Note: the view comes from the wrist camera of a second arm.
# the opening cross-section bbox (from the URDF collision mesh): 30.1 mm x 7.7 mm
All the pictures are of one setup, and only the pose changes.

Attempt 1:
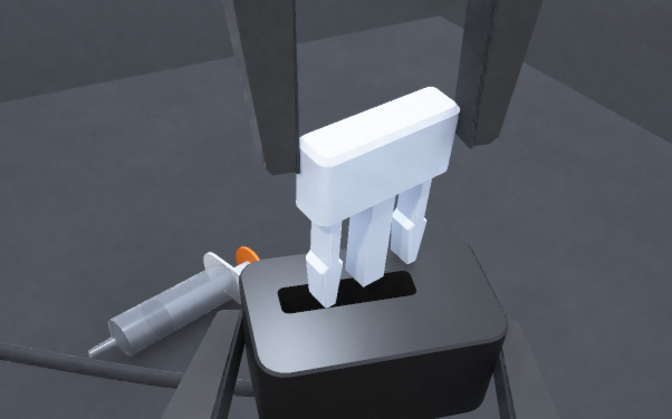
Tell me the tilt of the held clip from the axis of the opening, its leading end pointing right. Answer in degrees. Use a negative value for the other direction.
-1
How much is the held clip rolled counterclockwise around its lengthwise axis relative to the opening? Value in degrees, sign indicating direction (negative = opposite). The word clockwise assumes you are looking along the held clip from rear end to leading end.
24
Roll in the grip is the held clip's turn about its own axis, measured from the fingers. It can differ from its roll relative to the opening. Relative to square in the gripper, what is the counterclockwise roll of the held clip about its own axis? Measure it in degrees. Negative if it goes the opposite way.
19
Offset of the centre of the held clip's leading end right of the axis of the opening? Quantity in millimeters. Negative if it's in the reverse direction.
3.2
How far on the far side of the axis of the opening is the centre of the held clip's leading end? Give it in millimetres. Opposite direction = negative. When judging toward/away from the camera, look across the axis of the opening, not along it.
4.7
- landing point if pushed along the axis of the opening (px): (363, 277)
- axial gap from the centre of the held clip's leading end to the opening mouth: 0.9 mm

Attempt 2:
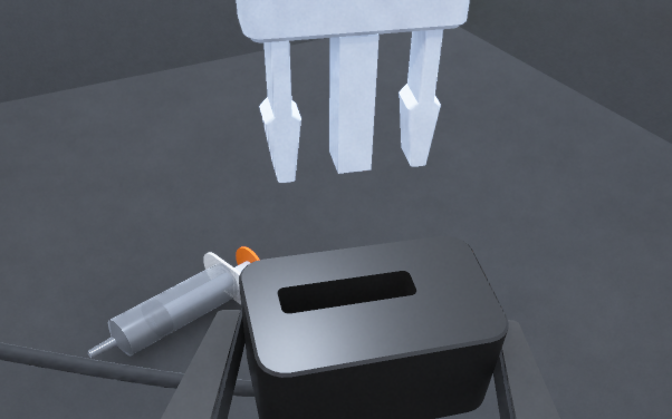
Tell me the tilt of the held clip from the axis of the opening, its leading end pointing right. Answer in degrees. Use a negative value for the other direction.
1
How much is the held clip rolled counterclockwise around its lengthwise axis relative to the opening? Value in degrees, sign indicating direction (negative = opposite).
0
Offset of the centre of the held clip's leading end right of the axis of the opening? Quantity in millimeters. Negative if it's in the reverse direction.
-1.3
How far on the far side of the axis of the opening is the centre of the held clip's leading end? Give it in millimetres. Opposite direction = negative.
-5.3
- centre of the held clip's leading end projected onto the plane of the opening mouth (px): (341, 309)
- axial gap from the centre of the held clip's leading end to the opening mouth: 37.9 mm

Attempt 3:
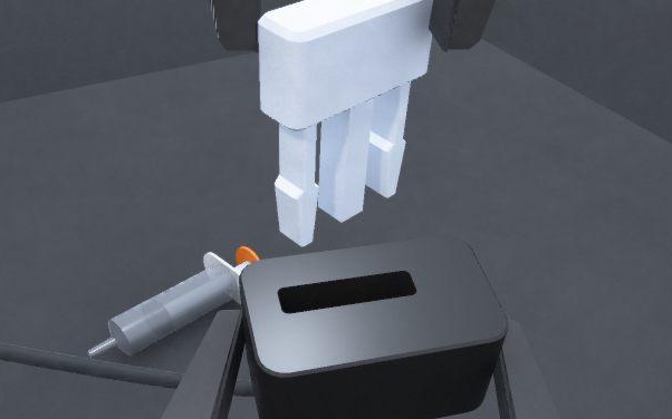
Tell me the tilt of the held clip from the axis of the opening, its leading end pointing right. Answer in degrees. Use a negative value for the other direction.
-1
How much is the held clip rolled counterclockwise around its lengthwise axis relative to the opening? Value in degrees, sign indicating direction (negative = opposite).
32
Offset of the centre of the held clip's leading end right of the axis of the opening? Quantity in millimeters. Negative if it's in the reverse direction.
-2.6
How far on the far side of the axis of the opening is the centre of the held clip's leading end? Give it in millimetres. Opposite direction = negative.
-0.1
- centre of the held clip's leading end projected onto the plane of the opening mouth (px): (336, 290)
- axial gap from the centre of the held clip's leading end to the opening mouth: 22.6 mm
